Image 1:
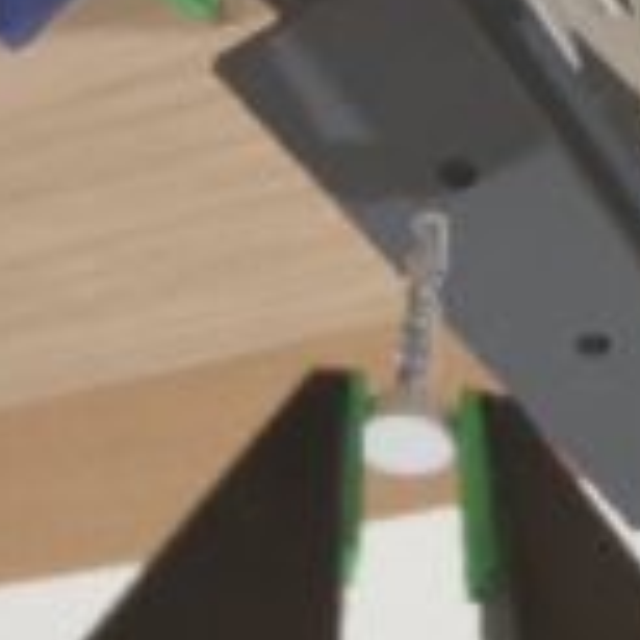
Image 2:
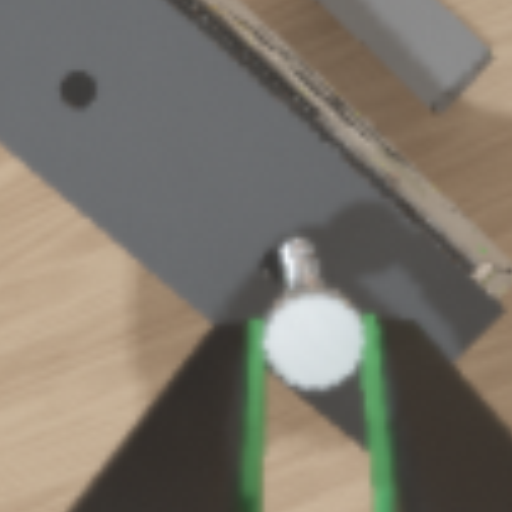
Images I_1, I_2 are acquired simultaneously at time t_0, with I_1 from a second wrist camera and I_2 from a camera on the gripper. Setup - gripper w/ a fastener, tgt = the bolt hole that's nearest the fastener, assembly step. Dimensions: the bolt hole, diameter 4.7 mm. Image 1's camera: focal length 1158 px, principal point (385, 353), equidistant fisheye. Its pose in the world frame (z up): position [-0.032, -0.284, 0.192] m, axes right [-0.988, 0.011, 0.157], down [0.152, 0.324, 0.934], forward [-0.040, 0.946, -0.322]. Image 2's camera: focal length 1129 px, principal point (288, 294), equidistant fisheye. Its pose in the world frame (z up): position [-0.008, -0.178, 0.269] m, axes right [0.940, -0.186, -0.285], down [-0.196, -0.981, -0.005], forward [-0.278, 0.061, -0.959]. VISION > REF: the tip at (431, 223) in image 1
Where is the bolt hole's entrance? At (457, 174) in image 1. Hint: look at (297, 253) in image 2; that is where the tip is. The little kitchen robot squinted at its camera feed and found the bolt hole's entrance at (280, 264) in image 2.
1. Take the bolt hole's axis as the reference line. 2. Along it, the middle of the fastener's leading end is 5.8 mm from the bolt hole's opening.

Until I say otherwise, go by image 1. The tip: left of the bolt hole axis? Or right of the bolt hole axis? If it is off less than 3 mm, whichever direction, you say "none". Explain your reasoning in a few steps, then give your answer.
Tip at (431, 223), bolt hole at (457, 174)
Gap along the axis ≈ 5.8 mm
Pushed straight in, it lands at (435, 190)
Its miss has a component of 20.6 px left
Scale that way ≈ 8.62 px/mm
Offset = 20.6 / 8.62 = 2.4 mm
Final answer: none

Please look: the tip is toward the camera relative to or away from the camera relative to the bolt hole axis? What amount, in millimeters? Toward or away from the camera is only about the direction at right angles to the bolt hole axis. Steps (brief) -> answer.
Image 1: tip at (431, 223), bolt hole at (457, 174)
Image 2: tip at (297, 253), bolt hole at (280, 264)
Let g be the gap along the axis, d the offset away from image 1's camera, and s the offset to the right in image 1
s ≈ -2.4 mm
In image 1 it looks 5.9 mm out along the axis: 0.65 g + 0.76 d + 0.01 s = 5.9
In image 2 it looks -1.1 mm out along the axis: 0.29 g - 0.96 d + 0.04 s = -1.1
Solving: g = 5.8 mm, d = 2.8 mm
Final answer: Away, 2.8 mm
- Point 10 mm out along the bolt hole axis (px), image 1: (451, 233)
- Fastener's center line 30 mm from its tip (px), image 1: (406, 436)
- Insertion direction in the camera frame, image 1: [0.11, -0.76, 0.65]
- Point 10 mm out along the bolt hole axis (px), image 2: (283, 288)
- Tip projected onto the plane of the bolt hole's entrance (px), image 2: (294, 240)

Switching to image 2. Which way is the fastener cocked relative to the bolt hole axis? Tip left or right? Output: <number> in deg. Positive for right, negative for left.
0
